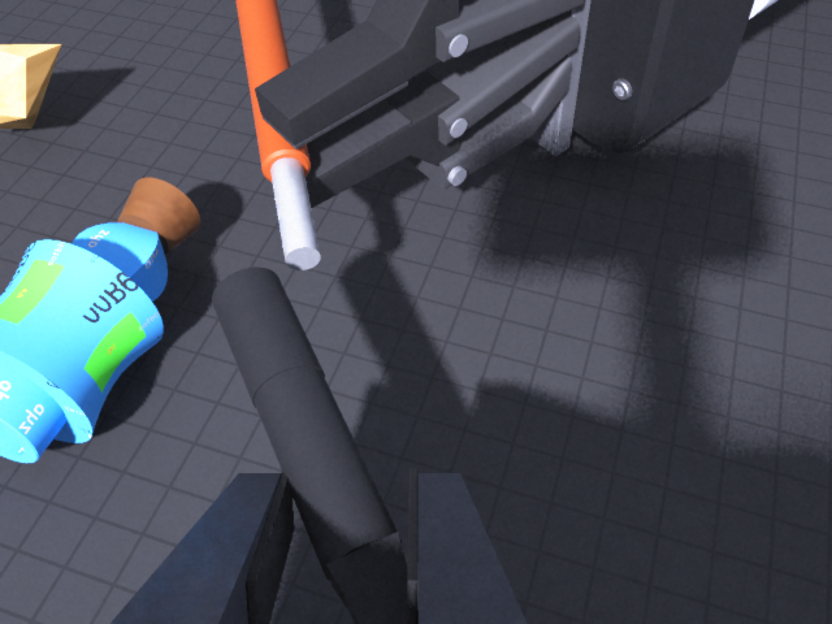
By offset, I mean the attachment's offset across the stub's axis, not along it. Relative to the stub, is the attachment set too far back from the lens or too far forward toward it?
Too far forward toward the lens, 3.5 mm.
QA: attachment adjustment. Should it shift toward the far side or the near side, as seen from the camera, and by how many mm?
Far side, 3.5 mm
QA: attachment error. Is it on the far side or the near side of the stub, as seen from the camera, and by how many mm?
Near side, 3.5 mm
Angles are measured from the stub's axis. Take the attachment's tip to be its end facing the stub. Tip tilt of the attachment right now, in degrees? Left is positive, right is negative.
+13°
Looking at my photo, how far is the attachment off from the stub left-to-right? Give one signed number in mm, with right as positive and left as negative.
-10.3 mm
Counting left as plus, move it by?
-10.3 mm
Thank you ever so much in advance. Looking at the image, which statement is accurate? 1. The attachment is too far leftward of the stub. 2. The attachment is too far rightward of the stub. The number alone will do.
1
